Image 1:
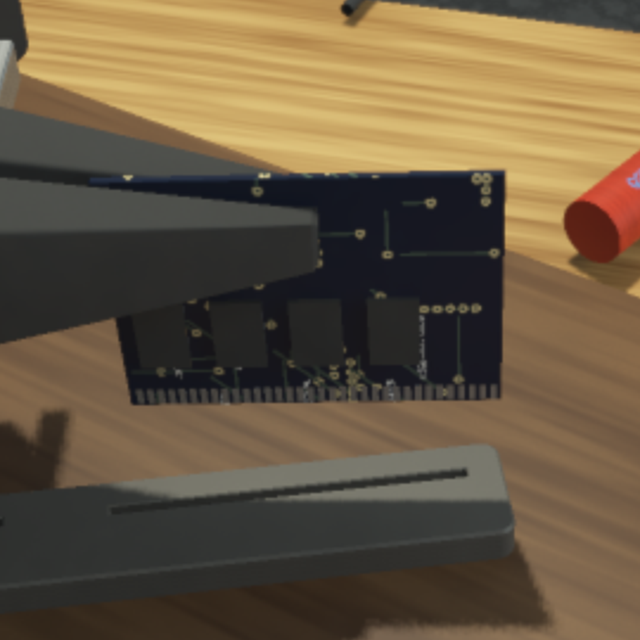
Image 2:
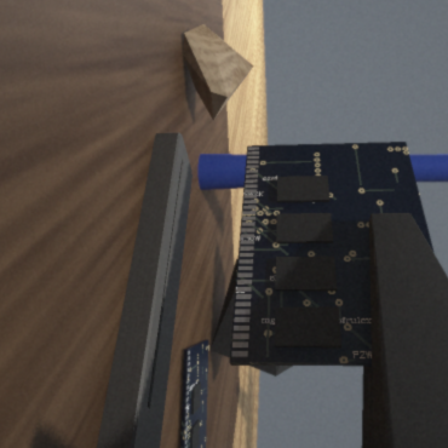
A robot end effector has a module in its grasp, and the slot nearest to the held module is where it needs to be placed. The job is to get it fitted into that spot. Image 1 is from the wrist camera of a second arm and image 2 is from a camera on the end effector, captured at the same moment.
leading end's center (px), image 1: [315, 400]
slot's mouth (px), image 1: [289, 490]
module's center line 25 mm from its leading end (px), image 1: [306, 295]
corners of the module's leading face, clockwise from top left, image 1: [139, 400], [493, 394], [493, 400], [138, 405]
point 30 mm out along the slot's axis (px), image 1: [279, 377]
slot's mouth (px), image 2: [168, 264]
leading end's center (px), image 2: [240, 235]
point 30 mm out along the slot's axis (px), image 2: [278, 263]
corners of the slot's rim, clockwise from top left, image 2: [181, 162], [182, 166], [150, 402], [148, 401]
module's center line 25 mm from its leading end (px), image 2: [332, 234]
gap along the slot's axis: 19.7 mm
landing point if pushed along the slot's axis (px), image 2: [168, 236]
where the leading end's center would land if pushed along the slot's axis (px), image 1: [320, 472]
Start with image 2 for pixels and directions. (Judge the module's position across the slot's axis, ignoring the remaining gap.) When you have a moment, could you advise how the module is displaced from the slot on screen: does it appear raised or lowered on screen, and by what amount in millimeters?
Raised, 7.6 mm
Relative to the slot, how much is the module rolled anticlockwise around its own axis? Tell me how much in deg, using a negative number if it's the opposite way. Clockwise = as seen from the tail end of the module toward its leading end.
-8
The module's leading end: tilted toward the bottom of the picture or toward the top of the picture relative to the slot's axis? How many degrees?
0°
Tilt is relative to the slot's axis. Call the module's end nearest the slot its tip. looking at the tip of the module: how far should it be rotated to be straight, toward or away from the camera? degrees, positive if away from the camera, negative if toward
-2°
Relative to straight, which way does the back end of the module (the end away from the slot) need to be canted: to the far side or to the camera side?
Far side
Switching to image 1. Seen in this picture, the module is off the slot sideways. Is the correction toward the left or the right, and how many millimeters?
Toward the left, 6.3 mm
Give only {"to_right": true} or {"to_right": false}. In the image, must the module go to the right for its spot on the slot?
{"to_right": false}
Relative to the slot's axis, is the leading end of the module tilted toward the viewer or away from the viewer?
toward
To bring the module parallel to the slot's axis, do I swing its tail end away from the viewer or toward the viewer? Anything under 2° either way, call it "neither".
neither
